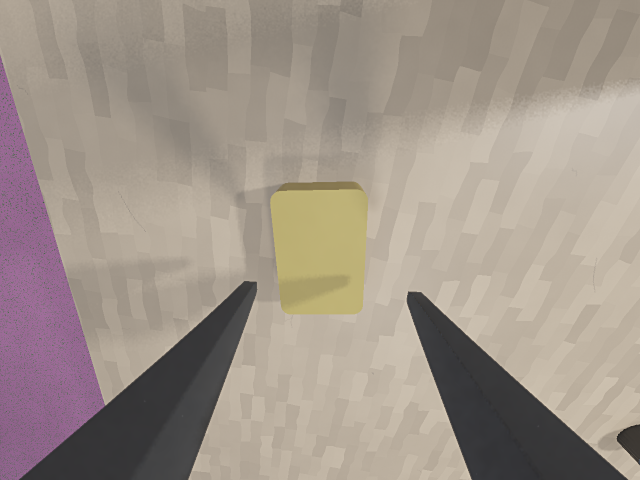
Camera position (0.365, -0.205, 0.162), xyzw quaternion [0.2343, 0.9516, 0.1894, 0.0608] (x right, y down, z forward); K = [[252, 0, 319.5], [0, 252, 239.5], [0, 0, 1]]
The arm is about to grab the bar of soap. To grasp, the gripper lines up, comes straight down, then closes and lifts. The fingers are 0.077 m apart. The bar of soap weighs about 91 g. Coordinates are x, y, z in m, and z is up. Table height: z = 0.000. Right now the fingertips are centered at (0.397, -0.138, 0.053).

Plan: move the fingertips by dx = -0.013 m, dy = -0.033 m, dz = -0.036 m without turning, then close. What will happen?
It's held firmly, and lifts cleanly.
